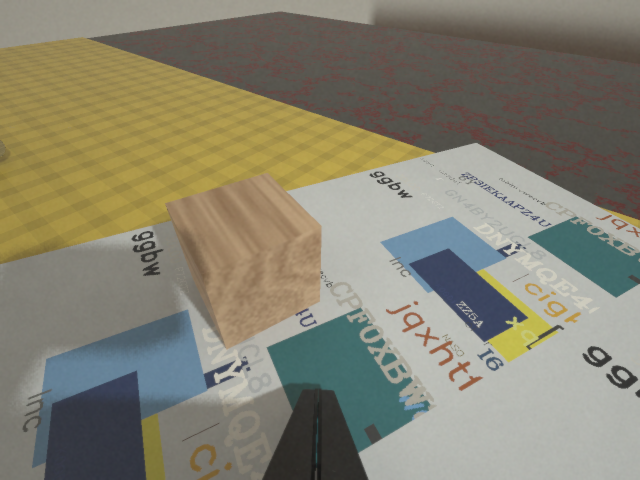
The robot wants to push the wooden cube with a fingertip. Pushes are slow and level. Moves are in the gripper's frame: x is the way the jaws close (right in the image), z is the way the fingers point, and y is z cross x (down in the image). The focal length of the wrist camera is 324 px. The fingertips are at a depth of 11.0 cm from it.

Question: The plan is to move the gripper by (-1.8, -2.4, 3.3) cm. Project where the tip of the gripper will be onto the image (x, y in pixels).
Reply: (280, 296)

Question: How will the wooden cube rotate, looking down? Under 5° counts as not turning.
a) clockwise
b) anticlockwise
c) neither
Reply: b

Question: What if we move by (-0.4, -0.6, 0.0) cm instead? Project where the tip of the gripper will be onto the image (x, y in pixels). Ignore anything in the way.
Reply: (305, 376)

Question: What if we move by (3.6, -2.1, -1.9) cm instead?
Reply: (451, 364)
